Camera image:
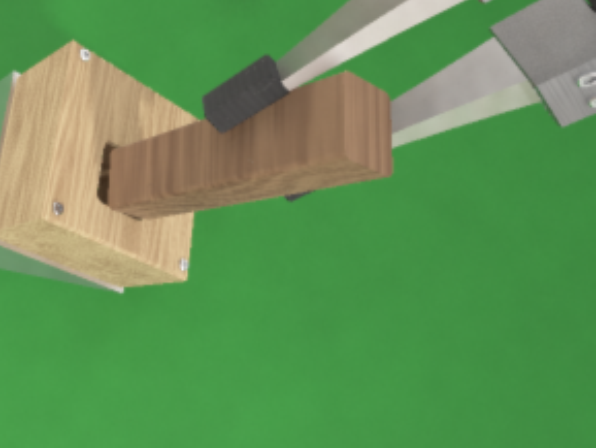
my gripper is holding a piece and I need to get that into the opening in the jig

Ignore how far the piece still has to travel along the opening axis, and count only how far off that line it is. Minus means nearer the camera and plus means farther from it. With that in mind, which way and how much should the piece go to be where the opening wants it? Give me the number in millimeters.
+3 mm
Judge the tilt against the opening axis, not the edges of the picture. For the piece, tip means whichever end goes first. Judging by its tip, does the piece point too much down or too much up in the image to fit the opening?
up
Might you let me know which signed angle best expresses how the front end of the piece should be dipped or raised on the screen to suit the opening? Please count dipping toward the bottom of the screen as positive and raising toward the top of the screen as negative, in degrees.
+2°
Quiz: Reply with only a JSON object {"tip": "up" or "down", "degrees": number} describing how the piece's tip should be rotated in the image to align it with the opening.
{"tip": "down", "degrees": 2}
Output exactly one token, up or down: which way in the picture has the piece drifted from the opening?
down
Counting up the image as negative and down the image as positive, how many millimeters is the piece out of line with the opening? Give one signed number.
+2 mm
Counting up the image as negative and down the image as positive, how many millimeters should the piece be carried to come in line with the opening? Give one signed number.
-2 mm
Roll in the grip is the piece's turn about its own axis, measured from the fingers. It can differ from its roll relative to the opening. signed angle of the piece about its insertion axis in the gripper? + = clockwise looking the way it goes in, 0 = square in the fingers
-22°
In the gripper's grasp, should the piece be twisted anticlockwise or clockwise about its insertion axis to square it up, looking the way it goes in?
Clockwise
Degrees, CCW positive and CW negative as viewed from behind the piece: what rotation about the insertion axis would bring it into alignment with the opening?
-9°
